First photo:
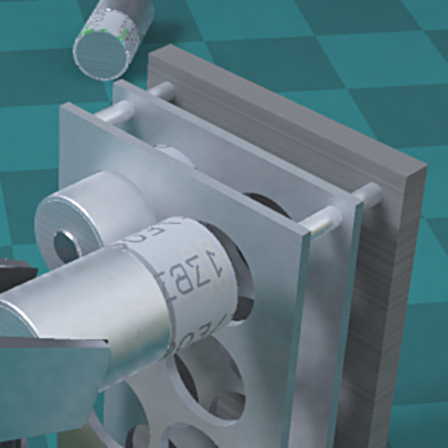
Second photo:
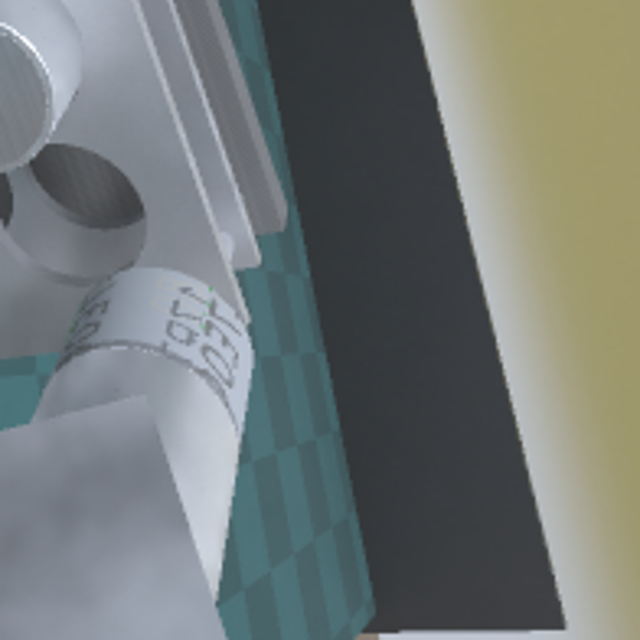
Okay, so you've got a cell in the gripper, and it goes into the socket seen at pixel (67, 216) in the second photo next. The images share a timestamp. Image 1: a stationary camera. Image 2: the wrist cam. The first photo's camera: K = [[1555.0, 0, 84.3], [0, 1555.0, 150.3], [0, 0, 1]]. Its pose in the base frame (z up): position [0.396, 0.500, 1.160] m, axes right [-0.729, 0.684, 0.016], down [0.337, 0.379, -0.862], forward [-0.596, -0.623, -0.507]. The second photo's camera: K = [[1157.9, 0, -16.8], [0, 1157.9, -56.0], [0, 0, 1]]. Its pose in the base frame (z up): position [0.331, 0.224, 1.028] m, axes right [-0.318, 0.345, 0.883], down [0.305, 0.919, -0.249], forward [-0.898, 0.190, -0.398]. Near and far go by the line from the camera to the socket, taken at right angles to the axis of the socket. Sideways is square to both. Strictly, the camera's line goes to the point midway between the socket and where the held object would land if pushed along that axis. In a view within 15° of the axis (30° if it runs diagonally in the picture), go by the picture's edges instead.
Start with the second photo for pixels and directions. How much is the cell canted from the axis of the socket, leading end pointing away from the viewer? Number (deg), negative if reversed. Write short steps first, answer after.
If it were straight, the cell would be seen about 38° from end-on
It's seen about 36° from end-on
Its back end leans 38 - 36 = 2° toward the viewer, so its leading end points away from the viewer
Final answer: +2
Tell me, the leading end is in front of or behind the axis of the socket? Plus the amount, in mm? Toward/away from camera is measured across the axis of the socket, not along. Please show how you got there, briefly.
The second photo: leading end at [161, 346], socket at [67, 216]
The first photo: leading end at [194, 273], socket at [211, 273]
Let g be the gap along the axis, d the offset away from the second photo's camera, and s the offset to the right in the second photo
s ≈ 20.3 mm
In the second photo it looks 10.1 mm out along the axis: 0.57 g + 0.82 d - 0.08 s = 10.1
In the first photo it looks 3.0 mm out along the axis: 0.78 g - 0.07 d - 0.62 s = 3.0
Solving: g = 20.0 mm, d = 0.4 mm
Final answer: Behind, 0.4 mm
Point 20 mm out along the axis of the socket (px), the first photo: [150, 308]
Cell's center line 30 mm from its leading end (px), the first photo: [89, 324]
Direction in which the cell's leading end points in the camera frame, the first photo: [0.75, -0.30, 0.59]
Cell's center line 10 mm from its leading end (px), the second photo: [149, 389]
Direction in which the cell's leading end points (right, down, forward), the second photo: [0.30, -0.27, 0.91]
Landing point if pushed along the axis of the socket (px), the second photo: [184, 269]
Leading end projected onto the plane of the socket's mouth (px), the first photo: [257, 238]
